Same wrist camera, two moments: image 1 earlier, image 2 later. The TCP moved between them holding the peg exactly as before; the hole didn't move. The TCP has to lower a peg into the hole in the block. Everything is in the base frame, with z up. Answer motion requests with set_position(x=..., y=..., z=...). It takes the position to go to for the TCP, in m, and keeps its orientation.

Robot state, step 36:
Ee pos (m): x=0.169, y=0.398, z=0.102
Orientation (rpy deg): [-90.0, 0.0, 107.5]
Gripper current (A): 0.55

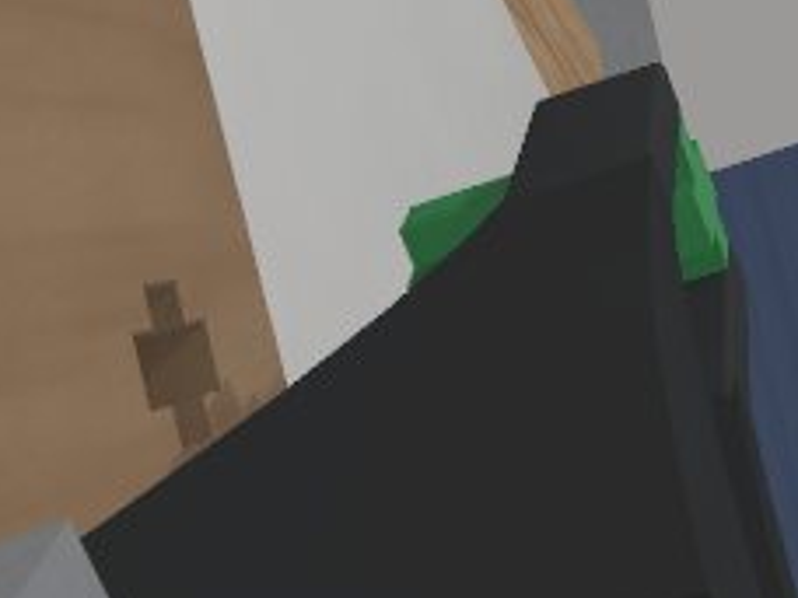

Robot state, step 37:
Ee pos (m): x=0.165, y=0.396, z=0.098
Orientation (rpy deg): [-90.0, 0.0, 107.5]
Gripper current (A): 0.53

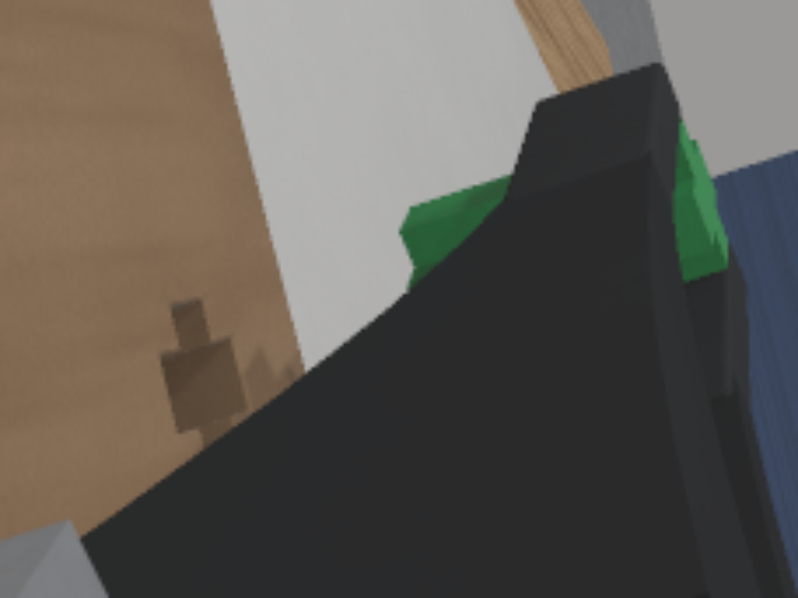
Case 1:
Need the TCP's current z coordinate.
0.098 m

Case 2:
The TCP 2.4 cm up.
set_position(x=0.165, y=0.396, z=0.122)

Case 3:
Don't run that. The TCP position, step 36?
x=0.169, y=0.398, z=0.102

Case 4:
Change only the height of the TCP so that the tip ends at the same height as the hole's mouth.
set_position(x=0.165, y=0.396, z=0.080)

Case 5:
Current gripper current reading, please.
0.53 A
